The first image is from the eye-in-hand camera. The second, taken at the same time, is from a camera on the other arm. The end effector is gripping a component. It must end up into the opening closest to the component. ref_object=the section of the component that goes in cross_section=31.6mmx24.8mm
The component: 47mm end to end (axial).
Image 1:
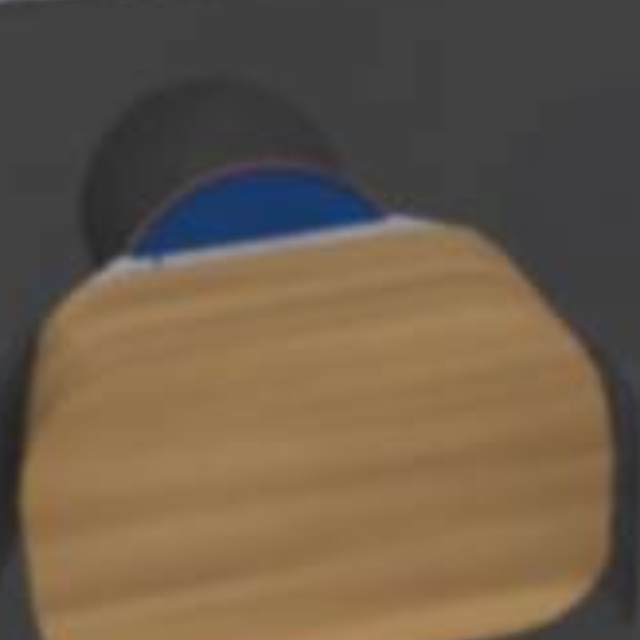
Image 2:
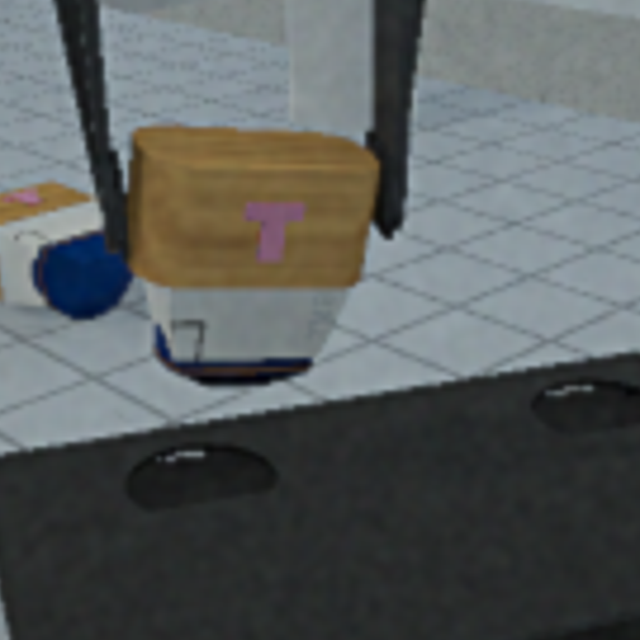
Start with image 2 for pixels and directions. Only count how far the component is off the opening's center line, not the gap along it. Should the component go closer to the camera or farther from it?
Farther

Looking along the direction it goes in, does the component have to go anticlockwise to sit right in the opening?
No

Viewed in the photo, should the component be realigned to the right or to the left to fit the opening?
Left

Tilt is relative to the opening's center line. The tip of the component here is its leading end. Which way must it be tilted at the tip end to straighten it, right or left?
right

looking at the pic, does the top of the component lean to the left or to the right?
right
